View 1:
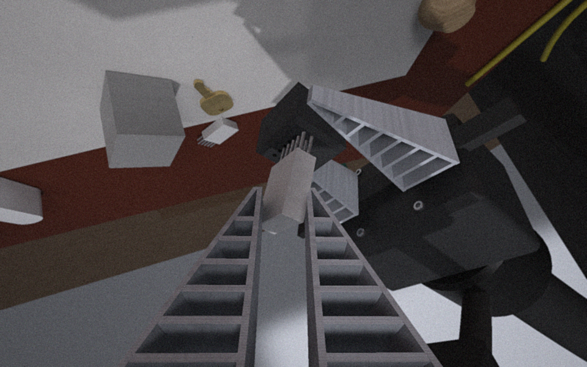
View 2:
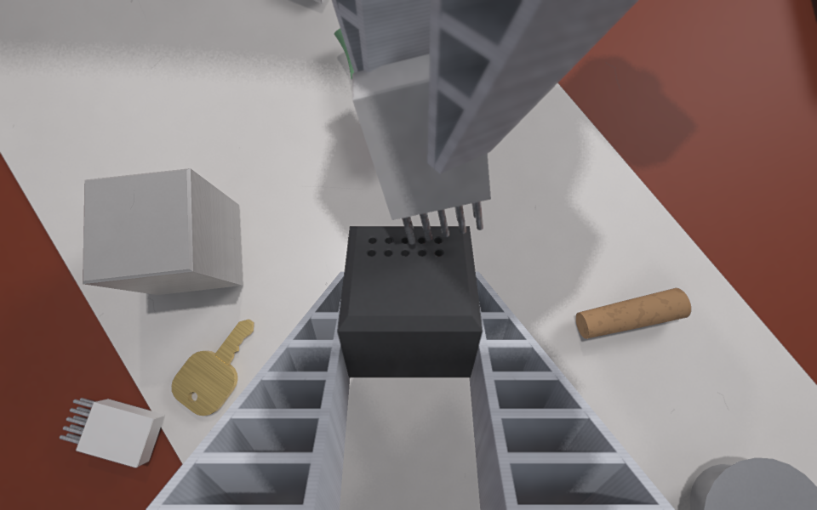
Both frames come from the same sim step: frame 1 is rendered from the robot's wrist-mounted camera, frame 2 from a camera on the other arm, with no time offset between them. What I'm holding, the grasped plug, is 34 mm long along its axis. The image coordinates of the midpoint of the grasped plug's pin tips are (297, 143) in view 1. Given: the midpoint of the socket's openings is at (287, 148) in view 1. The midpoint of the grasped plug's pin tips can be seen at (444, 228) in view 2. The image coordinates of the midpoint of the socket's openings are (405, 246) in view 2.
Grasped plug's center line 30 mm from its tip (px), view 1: (280, 213)
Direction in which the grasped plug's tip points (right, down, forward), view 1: [0.20, -0.85, 0.49]
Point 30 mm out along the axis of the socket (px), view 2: (404, 121)
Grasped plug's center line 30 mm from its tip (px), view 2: (417, 95)
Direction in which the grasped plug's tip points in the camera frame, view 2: [0.20, 0.64, 0.74]
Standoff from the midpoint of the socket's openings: 3.9 mm
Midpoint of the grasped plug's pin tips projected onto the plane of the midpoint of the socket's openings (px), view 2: (443, 241)
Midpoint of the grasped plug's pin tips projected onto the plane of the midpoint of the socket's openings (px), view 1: (298, 136)
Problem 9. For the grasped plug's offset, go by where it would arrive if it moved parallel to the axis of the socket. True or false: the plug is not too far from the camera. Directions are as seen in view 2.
False
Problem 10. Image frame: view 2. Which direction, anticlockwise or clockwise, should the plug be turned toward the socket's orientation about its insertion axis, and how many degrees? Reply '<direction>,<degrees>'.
clockwise,5
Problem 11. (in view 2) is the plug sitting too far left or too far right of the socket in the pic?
too far right
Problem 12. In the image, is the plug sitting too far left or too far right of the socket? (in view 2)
Right
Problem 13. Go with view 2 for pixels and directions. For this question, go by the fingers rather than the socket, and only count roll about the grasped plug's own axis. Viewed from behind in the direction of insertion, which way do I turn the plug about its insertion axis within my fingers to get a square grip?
Anticlockwise
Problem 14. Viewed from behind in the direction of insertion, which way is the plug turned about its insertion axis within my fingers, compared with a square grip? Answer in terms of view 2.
Clockwise
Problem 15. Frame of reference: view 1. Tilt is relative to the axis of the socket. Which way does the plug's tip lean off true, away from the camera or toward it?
Toward
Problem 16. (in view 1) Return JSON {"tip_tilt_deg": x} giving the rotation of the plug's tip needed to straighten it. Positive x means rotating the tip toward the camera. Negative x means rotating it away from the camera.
{"tip_tilt_deg": -9}
